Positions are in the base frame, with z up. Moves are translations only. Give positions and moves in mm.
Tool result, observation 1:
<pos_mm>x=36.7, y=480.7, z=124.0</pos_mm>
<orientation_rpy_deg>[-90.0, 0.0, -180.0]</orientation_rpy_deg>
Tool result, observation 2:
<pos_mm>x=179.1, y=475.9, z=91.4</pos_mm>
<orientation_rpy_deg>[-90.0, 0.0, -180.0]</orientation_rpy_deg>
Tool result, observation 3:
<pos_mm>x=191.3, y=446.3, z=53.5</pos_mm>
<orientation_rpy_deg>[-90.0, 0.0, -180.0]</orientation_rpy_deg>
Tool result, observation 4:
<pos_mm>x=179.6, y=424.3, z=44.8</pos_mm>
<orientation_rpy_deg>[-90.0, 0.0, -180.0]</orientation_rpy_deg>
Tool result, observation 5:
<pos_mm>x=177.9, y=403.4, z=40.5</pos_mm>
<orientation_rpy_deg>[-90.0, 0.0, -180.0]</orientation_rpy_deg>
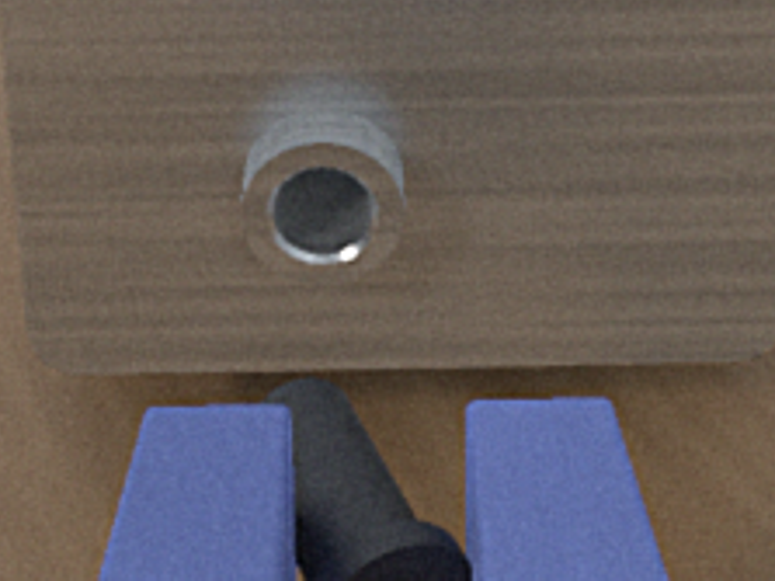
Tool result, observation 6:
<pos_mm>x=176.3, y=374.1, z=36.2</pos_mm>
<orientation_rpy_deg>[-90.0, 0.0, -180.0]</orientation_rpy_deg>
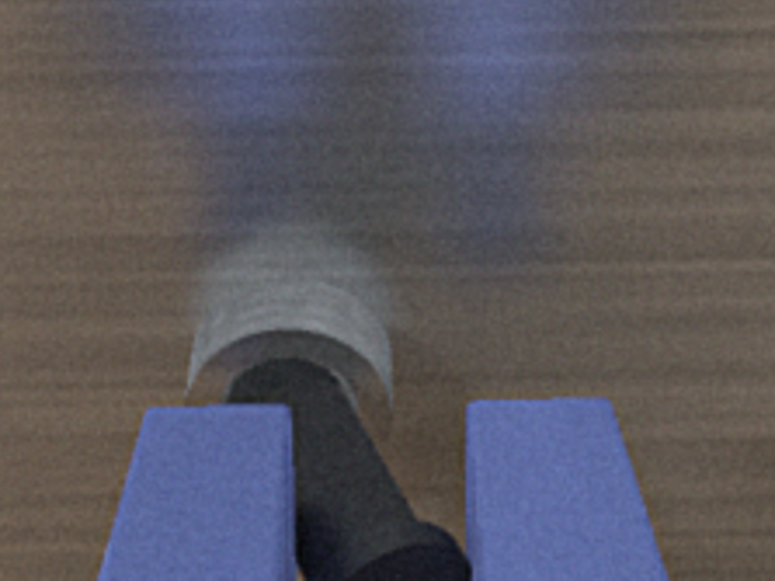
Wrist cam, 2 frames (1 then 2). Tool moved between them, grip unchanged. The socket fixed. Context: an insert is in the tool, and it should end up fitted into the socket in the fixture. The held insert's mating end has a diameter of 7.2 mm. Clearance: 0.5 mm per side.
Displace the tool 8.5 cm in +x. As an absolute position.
x=261.3, y=374.1, z=36.2
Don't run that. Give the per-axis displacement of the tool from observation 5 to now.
x=-1.6, y=-29.3, z=-4.3
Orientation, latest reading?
[-90.0, 0.0, -180.0]
